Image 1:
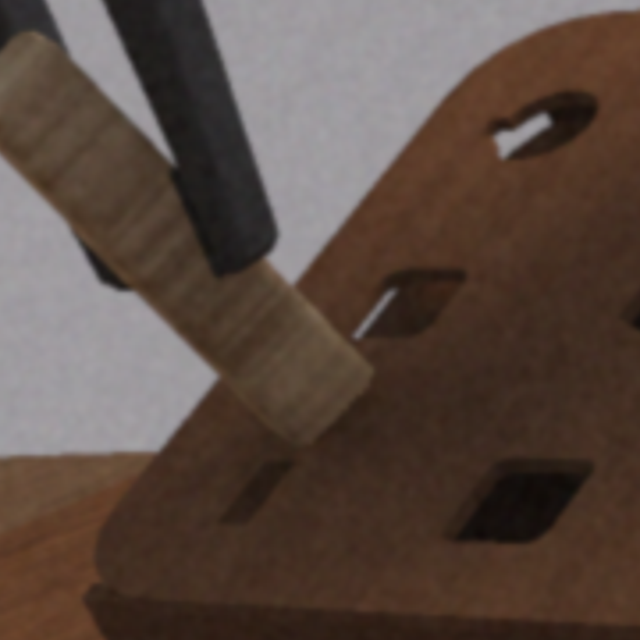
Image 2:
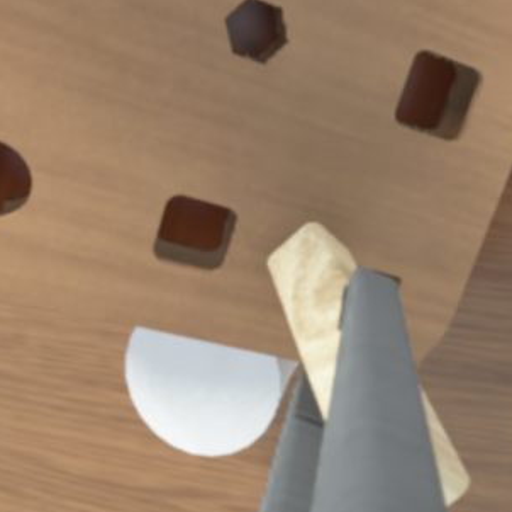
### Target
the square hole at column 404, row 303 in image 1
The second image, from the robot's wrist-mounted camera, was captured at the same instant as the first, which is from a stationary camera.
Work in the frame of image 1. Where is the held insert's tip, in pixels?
[324, 401]

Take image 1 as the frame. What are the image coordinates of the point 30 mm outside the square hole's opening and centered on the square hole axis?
[311, 115]

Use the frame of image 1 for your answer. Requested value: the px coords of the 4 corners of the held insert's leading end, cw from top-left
[337, 355], [376, 377], [310, 448], [272, 425]

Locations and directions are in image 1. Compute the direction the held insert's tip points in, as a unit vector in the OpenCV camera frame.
[0.69, 0.61, 0.38]

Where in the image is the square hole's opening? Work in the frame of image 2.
[195, 235]

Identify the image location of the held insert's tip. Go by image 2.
[308, 257]

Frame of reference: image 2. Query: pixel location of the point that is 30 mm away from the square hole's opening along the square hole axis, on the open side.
[200, 290]

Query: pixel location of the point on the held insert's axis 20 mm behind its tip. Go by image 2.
[335, 317]

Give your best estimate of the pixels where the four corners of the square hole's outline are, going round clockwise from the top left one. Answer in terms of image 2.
[169, 190], [241, 211], [221, 277], [149, 259]

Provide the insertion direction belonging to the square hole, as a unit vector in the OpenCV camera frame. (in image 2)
[-0.26, -0.32, 0.91]

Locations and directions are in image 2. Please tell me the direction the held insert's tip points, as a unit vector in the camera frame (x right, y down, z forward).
[-0.32, -0.54, 0.78]

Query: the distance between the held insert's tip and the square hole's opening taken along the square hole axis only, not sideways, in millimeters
2 mm

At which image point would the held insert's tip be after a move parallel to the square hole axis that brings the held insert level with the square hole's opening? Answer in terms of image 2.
[307, 254]

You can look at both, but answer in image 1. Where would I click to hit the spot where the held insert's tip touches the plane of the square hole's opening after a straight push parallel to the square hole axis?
[330, 414]

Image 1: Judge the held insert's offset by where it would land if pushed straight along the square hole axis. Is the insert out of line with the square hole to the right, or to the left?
left

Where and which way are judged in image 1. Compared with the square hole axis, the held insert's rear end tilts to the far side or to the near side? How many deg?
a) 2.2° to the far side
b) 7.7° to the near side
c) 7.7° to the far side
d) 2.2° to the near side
a

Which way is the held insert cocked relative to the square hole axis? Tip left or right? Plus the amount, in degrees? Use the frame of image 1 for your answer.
right, 15.1°

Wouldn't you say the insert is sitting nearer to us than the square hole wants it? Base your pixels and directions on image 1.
Yes

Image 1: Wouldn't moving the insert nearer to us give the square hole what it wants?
No

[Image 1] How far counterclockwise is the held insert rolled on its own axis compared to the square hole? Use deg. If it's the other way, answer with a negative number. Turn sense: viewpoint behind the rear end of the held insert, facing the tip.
-27.9

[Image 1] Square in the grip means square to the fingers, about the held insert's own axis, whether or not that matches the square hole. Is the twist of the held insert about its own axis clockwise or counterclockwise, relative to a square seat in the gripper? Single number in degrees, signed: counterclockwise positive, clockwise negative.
-24.5

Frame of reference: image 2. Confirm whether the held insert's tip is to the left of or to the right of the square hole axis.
right

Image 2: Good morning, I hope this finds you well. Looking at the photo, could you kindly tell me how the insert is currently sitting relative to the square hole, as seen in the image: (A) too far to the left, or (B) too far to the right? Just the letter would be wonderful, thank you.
B
